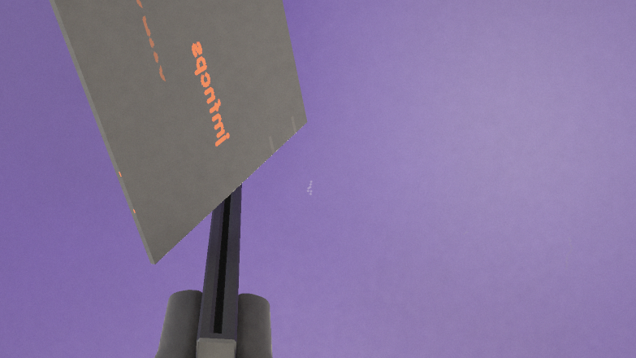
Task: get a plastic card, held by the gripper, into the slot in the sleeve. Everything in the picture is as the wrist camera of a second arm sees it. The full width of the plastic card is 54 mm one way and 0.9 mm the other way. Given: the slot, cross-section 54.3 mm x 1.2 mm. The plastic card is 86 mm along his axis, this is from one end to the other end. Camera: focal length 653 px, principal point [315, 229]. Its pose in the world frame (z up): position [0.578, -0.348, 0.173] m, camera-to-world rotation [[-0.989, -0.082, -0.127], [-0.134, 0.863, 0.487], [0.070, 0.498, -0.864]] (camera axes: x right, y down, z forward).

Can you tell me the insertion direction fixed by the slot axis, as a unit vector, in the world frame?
[0.00, 1.00, 0.04]
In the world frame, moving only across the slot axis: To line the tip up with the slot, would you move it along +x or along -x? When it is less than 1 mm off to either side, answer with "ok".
+x
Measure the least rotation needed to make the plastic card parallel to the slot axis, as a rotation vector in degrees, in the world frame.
[3, 1, -18]
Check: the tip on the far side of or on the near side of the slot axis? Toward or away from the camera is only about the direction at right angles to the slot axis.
far side
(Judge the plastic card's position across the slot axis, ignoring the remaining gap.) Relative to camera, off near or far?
Far
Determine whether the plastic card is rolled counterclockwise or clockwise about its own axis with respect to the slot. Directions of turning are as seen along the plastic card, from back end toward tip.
clockwise
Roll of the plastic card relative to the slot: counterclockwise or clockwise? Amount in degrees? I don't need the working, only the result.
clockwise, 32°
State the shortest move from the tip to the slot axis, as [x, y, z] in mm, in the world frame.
[2.2, -0.4, 10.1]
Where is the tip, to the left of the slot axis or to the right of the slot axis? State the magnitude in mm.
right, 2.2 mm
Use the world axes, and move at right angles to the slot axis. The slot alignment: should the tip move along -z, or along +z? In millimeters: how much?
+z, 10.1 mm
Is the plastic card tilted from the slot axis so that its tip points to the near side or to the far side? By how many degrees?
far side, 3°
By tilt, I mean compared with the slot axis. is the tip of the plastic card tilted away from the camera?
yes
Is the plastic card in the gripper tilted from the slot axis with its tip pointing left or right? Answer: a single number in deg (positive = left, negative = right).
-18
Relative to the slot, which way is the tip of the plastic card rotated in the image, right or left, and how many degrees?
Right, 18 degrees
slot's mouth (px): [224, 240]
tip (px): [241, 182]
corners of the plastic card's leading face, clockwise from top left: [156, 259], [301, 125], [304, 125], [160, 260]
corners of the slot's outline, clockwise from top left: [226, 182], [231, 183], [222, 326], [213, 326]
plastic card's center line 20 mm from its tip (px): [213, 81]
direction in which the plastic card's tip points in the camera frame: [0.18, 0.84, 0.51]
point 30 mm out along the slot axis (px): [237, 75]
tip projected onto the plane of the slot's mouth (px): [238, 216]
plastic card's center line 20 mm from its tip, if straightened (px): [250, 78]
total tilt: 19°
